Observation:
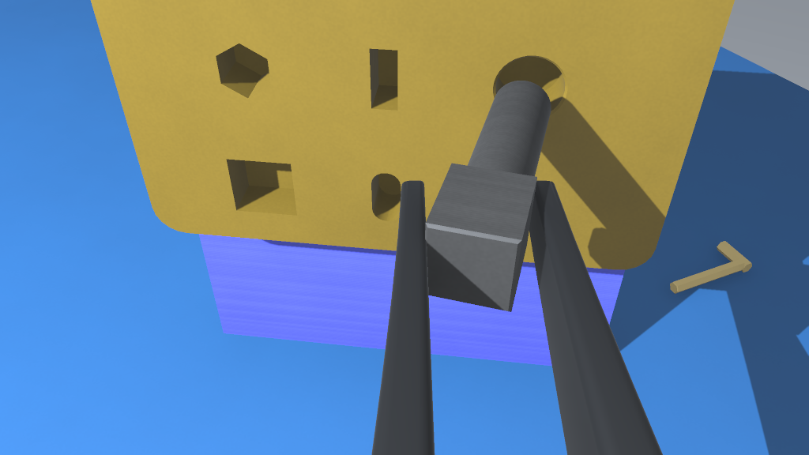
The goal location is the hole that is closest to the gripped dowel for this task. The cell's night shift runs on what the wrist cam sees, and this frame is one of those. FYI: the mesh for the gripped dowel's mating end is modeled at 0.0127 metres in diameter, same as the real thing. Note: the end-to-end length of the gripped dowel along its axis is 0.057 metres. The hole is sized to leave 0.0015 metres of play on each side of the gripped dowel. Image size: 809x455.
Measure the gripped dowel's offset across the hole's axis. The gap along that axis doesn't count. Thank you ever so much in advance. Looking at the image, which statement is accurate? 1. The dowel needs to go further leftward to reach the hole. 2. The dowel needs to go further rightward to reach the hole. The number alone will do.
2
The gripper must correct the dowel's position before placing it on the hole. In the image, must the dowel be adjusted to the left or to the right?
To the right
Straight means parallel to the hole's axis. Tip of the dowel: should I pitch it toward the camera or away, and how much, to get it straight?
Toward, 4°
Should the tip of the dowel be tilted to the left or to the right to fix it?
The tip should be tilted to the left.
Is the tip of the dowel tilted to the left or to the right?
The tip is tilted to the right.
